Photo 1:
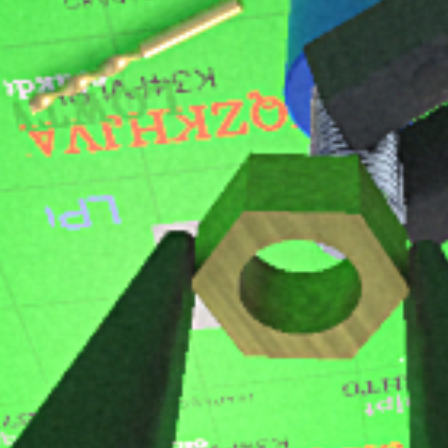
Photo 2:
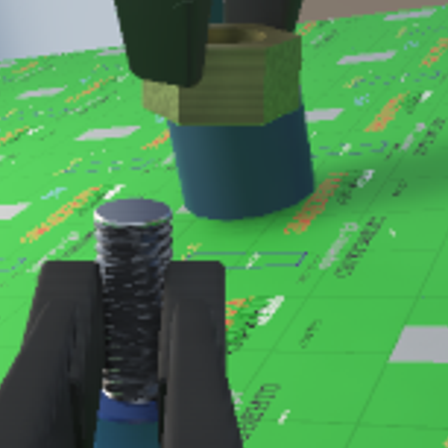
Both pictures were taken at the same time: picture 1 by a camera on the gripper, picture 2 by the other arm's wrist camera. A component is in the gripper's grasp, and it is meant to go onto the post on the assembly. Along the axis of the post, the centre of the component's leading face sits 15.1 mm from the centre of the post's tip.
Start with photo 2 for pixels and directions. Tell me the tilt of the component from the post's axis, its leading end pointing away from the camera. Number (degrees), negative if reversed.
0

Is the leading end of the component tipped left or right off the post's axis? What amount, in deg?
0°

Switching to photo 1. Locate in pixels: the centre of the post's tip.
(356, 226)

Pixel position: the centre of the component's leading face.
(302, 227)

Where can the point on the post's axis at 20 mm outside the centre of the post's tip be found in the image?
(357, 337)

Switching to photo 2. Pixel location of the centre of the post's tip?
(132, 209)

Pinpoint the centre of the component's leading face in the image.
(220, 108)

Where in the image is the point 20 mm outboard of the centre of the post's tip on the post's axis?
(128, 74)

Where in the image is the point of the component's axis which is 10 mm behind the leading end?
(221, 37)

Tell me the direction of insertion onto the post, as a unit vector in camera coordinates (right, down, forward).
[0.00, 0.92, 0.40]

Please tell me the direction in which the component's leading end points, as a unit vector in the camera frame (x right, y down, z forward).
[0.00, 0.92, 0.40]

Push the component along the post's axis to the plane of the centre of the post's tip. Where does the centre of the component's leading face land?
(220, 210)

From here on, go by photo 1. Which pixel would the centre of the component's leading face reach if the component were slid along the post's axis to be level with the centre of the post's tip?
(305, 147)
